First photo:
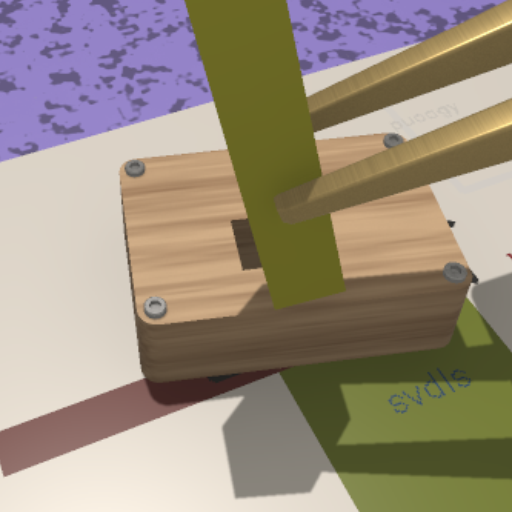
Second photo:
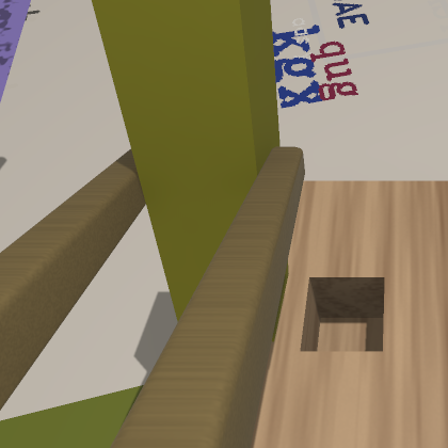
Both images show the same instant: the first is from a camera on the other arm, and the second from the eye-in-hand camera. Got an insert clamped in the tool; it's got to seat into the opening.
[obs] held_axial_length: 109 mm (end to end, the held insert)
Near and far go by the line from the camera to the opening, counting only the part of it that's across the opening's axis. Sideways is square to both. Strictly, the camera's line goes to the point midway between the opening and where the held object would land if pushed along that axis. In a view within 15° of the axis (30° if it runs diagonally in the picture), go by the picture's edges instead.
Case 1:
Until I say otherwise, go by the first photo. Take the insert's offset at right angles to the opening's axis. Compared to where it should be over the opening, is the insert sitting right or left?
right
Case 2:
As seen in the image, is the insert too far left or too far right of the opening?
Too far right
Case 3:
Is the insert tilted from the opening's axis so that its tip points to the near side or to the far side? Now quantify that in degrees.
0.4 deg to the near side
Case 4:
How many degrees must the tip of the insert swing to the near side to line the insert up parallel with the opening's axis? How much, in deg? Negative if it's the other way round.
-0.4
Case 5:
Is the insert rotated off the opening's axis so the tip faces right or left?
right
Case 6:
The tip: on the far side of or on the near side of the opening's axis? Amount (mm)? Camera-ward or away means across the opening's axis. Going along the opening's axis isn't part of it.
21.4 mm to the near side
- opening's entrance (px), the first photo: (268, 241)
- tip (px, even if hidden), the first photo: (302, 276)
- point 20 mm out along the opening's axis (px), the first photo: (272, 197)
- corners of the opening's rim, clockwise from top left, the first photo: (230, 220), (292, 213), (308, 262), (242, 270)
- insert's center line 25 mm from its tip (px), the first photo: (287, 216)
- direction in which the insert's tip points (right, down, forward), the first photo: [0.26, 0.74, 0.62]
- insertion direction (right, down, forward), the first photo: [0.02, 0.73, 0.69]
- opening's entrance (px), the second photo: (344, 312)
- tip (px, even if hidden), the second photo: (239, 306)
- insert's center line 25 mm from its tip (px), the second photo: (227, 230)
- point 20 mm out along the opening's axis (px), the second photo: (336, 275)
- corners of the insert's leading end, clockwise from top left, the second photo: (211, 276), (283, 279), (270, 340), (189, 336)
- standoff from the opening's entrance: 11.8 mm
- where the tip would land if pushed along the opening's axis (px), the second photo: (250, 327)
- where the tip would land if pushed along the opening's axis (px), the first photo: (298, 300)
